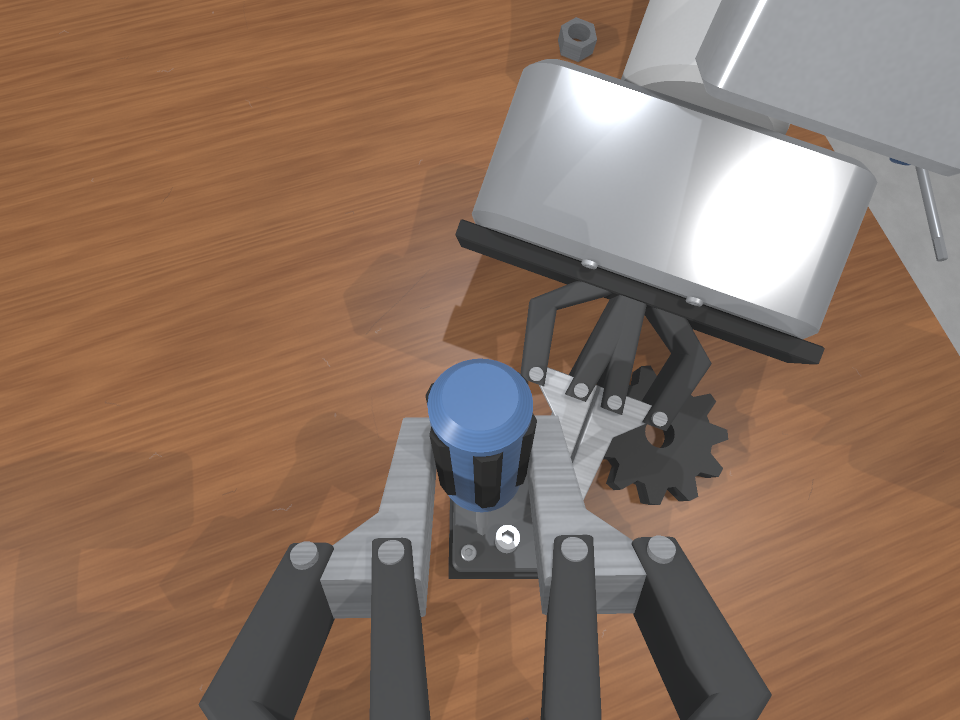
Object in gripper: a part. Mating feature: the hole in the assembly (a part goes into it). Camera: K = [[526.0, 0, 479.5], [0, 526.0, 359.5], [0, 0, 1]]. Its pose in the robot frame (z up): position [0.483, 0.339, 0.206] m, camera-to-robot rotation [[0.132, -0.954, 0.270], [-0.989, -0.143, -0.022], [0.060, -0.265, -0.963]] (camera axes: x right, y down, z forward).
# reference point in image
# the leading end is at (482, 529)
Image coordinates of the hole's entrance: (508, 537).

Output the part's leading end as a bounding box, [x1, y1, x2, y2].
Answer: [477, 524, 487, 535]
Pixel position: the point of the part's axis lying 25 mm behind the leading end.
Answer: (482, 507)
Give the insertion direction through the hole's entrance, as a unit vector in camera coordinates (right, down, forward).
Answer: [-0.06, 0.54, 0.84]
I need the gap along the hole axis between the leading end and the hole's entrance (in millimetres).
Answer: 0.3
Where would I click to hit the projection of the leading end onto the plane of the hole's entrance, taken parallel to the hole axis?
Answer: (482, 530)
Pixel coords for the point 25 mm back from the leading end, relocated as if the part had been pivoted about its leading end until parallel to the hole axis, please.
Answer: (487, 508)
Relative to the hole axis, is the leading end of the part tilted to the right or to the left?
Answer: right
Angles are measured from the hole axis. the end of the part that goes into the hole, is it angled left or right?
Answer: right
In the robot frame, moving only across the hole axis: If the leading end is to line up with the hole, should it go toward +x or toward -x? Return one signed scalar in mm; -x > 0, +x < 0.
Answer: 1.1
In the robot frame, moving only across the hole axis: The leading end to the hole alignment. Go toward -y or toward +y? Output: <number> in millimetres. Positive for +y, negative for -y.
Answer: -9.0
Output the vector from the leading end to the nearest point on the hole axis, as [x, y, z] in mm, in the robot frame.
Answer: [-1.1, -9.0, 0.7]
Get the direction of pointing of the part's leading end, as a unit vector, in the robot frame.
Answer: [-0.28, -0.10, -0.95]
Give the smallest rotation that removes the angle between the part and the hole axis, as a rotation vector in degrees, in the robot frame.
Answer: [4, 0, -1]
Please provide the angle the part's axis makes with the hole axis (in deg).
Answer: 4
